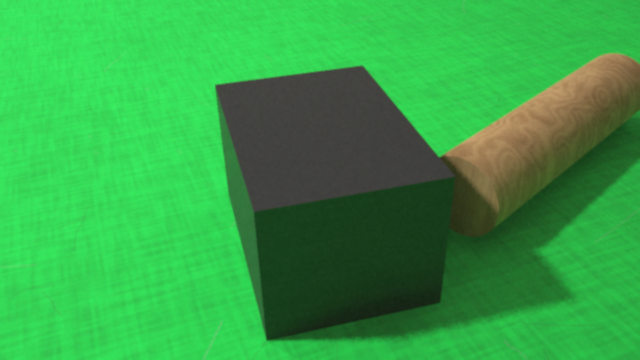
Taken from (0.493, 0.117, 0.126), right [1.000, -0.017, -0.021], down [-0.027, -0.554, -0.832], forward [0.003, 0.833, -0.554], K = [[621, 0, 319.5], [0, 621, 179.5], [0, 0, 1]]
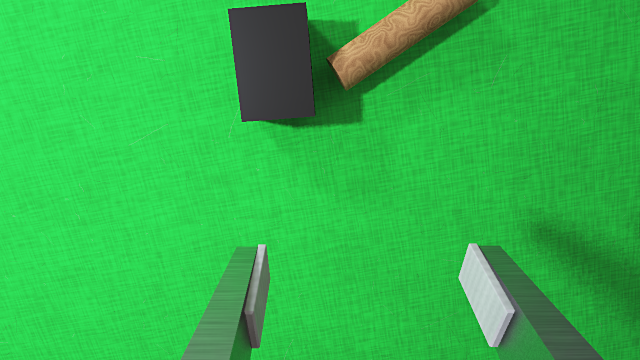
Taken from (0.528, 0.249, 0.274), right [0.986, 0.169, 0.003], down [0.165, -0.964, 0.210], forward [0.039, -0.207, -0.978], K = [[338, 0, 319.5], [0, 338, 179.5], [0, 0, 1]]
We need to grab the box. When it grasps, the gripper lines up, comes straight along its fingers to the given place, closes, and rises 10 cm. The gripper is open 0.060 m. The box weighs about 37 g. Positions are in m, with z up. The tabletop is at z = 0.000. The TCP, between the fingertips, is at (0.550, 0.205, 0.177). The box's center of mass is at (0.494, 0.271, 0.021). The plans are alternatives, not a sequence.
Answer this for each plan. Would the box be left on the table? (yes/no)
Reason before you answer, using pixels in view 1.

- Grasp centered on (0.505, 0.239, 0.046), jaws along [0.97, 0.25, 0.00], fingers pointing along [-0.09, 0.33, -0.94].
Open fingertips: (240, 196) and (482, 154)
Their height above the table: 0.046 m
Way in: clear.
Between the pads: nothing. They close 0.003 m short of it.
Answer: yes

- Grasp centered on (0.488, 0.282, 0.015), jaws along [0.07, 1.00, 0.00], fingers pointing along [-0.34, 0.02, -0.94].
Open fingertips: (293, 245) and (308, 138)
Their height above the table: 0.015 m
Way in: a finger hits the box at (355, 164).
Answer: yes

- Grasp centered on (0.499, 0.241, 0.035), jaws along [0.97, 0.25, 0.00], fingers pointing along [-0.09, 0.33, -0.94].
Open fingertips: (221, 232) and (453, 189)
Their height above the table: 0.035 m
Way in: clear.
The fingers overlap it by 0.009 m from their tips.
Width at the pads: 0.049 m
Once gripped, the pads press on it head-on.
Weight: about 37 g
Center of mass: (320, 186)
The pads can hold that.
Answer: no

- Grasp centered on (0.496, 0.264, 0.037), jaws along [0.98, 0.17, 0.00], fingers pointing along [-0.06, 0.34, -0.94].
Open fingertips: (216, 167) and (429, 141)
Their height above the table: 0.037 m
Way in: clear.
The fingers overlap it by 0.009 m from their tips.
Width at the pads: 0.050 m
Once gripped, the pads press on it head-on.
Weight: about 37 g
Center of mass: (320, 186)
The pads can hold that.
Answer: no

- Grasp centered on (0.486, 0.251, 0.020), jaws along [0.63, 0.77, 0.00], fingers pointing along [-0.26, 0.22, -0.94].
Open fingertips: (211, 294) and (355, 183)
Their height above the table: 0.020 m
Way in: a finger hits the box at (403, 134).
Answer: yes
